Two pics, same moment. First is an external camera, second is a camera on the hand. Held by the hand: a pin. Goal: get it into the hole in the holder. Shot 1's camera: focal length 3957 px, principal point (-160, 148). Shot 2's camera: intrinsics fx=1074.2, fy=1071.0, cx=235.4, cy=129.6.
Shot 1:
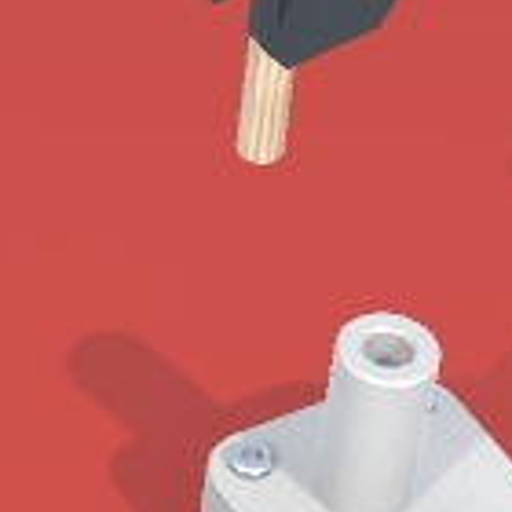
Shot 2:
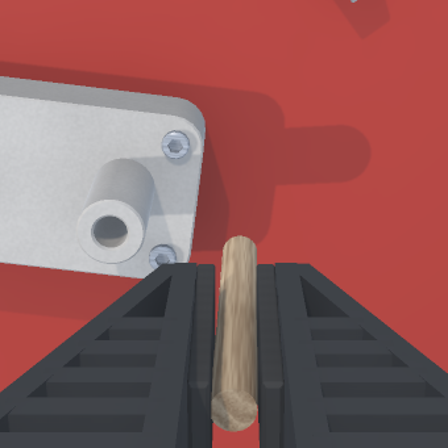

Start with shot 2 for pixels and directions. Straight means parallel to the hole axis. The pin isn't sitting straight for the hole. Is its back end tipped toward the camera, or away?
Toward
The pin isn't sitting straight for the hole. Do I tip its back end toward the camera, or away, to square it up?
Away
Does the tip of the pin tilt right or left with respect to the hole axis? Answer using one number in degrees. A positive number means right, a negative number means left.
1
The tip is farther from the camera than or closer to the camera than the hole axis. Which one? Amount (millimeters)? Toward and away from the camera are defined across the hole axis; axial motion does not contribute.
6 mm closer
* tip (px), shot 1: (259, 147)
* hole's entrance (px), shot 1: (388, 347)
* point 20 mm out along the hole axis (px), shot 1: (411, 221)
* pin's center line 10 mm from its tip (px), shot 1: (267, 85)
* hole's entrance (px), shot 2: (110, 232)
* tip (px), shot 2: (239, 252)
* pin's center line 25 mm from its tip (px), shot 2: (237, 317)
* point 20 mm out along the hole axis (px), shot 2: (96, 280)
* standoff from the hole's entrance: 16 mm
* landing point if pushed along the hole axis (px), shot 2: (239, 217)
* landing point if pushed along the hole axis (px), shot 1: (245, 245)
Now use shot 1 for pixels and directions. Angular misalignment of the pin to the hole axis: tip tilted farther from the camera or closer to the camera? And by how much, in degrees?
2° farther
